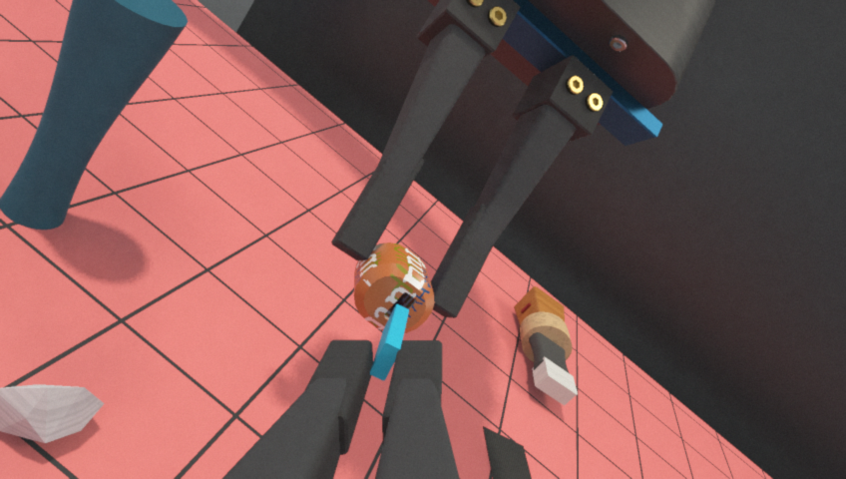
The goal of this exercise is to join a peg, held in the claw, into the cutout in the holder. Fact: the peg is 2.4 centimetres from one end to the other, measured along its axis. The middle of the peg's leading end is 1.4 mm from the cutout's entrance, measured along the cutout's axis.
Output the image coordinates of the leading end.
x=396, y=320
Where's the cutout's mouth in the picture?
x=400, y=308
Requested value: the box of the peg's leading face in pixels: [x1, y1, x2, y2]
[382, 303, 409, 337]
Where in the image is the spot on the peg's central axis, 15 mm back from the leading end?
x=389, y=344
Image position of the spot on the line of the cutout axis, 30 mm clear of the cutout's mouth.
x=410, y=379
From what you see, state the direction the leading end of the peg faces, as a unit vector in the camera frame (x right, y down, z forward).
[0.04, -0.20, 0.98]
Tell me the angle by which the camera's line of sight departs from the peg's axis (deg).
21
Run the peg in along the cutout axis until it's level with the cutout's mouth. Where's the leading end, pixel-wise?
x=395, y=317
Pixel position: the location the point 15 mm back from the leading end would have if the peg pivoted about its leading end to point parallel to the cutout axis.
x=400, y=353
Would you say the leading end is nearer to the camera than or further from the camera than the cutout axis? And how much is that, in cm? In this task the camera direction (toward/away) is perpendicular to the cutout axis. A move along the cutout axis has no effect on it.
0.23 cm further
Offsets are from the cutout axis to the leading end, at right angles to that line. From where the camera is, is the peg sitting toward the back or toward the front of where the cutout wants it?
back
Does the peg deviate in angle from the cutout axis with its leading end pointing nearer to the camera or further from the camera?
Further
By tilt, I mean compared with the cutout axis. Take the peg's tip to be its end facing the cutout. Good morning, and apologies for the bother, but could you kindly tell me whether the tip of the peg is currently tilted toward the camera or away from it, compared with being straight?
Away
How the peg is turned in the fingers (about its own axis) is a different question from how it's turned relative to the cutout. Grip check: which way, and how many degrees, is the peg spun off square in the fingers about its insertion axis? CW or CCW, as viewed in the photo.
CW 27°
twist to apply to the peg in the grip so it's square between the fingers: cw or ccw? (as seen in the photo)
ccw
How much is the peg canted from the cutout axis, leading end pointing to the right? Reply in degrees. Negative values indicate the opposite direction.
8
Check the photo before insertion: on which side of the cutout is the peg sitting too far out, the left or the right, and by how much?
The left, 1.4 mm
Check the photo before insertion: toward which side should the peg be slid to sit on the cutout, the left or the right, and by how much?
The right, 1.4 mm
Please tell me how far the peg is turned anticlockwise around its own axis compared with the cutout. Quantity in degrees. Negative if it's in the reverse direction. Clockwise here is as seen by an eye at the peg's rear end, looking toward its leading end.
14
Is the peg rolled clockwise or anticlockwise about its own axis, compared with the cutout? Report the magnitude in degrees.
14° anticlockwise
